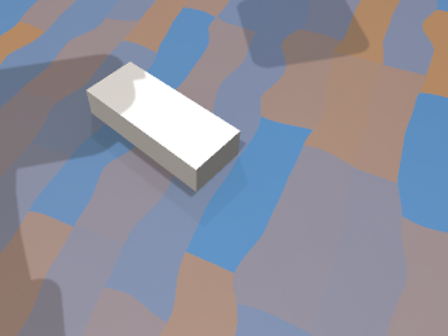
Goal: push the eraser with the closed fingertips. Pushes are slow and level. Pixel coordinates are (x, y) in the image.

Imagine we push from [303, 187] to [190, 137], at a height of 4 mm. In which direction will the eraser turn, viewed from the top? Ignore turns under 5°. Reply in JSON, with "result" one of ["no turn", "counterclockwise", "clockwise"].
{"result": "no turn"}
